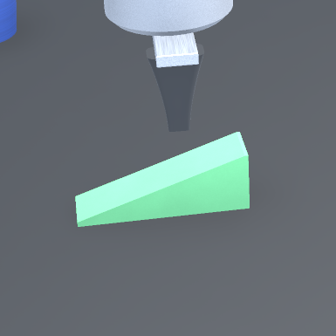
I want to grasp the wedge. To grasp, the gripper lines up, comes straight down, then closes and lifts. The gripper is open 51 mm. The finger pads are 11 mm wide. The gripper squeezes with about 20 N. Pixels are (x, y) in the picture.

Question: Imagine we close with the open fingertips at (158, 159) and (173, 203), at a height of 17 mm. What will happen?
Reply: It's held firmly, and lifts cleanly.
